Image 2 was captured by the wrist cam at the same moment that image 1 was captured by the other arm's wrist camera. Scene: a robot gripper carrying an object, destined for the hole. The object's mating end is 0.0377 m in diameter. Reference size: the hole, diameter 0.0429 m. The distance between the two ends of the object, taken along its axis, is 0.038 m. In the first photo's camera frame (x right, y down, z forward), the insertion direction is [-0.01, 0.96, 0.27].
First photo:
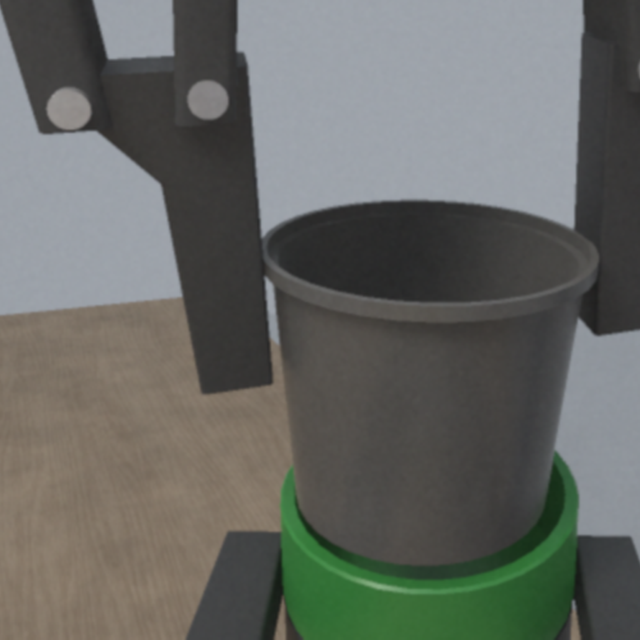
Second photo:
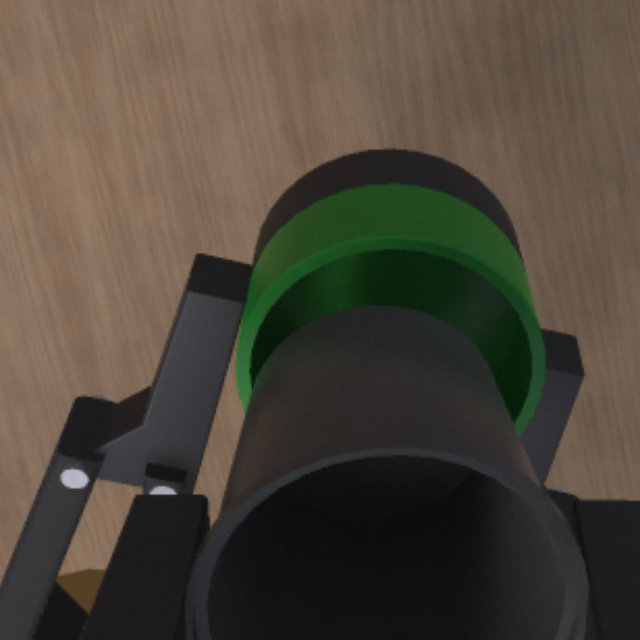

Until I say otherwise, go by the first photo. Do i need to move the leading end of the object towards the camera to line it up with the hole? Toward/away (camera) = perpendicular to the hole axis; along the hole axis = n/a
No
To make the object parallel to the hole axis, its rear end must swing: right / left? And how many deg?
1 deg left
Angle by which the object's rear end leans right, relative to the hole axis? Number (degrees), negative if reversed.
1
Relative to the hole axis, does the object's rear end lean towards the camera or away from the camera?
Away
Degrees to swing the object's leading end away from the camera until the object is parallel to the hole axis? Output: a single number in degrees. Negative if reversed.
3
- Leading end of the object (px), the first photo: [421, 483]
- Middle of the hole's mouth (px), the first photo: [430, 483]
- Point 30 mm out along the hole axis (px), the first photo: [431, 310]
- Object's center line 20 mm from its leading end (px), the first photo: [425, 362]
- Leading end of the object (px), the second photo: [374, 415]
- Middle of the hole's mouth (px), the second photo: [391, 373]
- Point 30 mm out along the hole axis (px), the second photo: [397, 519]
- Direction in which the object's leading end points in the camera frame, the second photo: [-0.07, -0.30, 0.95]
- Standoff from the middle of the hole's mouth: 3.8 mm
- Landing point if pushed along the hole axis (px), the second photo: [374, 399]
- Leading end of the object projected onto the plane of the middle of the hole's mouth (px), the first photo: [421, 504]
